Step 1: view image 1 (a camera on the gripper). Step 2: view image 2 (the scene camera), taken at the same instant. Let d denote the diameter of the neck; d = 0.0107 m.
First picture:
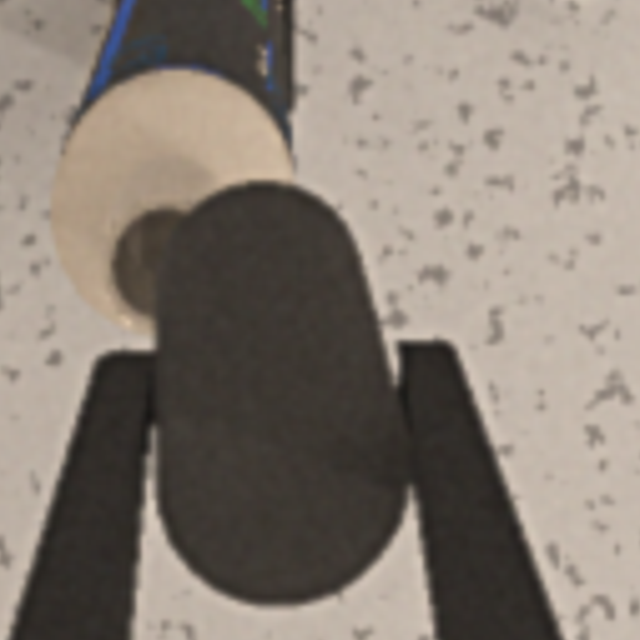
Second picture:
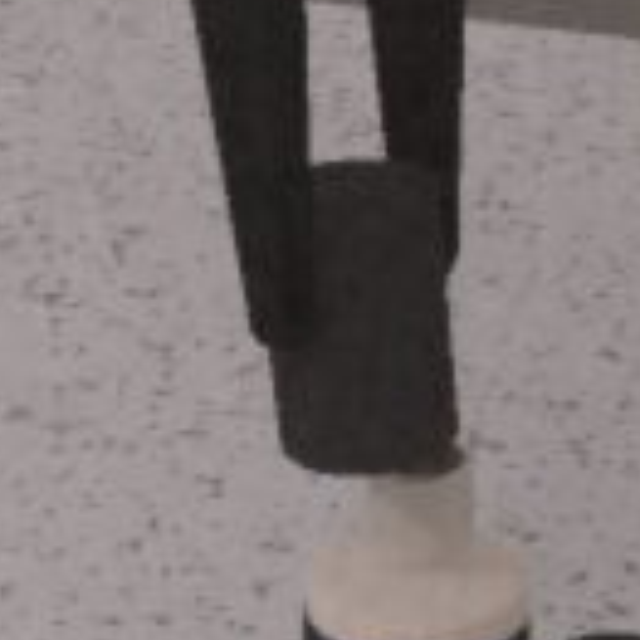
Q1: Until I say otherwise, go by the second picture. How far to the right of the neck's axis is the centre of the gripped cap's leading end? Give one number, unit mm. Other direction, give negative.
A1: -4.7

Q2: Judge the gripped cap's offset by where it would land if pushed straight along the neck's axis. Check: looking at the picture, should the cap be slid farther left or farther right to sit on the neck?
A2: Farther right

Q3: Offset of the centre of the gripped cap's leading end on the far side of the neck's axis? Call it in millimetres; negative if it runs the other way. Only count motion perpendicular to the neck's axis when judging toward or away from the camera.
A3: -6.1

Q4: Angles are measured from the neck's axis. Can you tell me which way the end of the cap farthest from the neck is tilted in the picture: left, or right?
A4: Left

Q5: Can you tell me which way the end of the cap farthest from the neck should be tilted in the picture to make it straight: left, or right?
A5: Right
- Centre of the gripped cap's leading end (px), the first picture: (259, 286)
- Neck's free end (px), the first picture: (165, 264)
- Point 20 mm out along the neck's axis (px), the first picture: (149, 375)
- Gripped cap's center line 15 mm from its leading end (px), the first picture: (273, 391)
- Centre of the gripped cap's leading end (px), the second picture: (370, 437)
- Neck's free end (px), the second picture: (419, 456)
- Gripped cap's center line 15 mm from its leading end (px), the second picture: (354, 287)
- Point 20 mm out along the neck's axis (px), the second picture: (423, 262)
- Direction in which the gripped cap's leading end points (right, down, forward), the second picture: [0.09, 0.90, 0.43]
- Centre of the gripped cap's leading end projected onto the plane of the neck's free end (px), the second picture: (369, 484)
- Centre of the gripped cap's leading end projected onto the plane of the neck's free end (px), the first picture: (259, 261)
